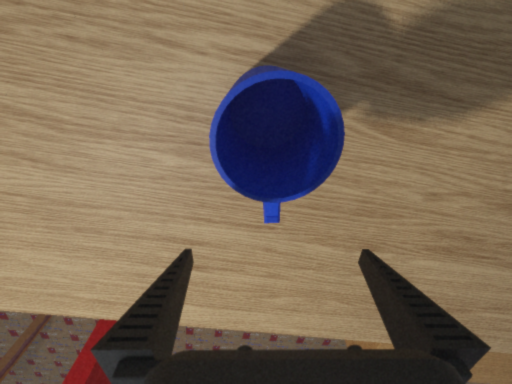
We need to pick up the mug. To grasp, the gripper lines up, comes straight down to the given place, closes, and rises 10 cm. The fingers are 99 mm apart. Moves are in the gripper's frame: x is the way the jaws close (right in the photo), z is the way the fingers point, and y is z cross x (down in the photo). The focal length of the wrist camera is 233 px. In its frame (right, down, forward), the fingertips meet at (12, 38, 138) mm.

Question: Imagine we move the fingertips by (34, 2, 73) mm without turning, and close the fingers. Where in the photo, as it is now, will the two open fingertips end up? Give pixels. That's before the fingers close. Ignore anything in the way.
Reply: (250, 195) and (363, 196)

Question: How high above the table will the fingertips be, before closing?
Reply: 61 mm

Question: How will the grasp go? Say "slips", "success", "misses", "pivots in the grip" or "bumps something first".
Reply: success

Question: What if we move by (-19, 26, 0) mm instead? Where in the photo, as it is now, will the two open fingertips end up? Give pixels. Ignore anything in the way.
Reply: (168, 285) and (321, 285)

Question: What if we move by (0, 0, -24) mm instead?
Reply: (182, 290) and (378, 290)
